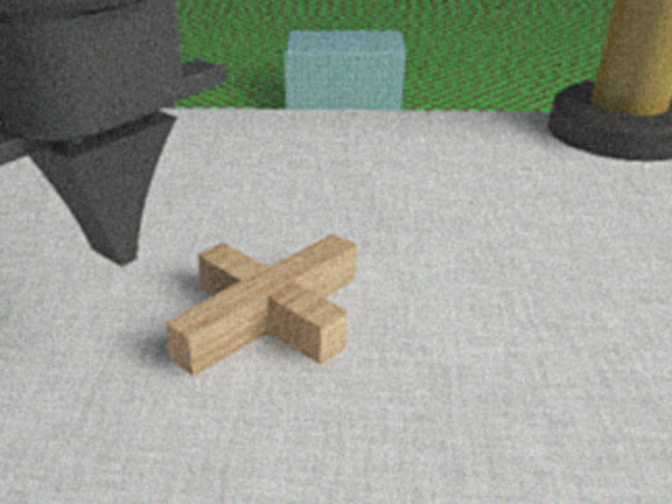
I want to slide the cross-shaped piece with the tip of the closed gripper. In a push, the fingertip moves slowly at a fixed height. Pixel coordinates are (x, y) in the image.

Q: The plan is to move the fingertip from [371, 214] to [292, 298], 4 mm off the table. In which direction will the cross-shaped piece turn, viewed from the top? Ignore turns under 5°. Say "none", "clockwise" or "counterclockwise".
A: clockwise
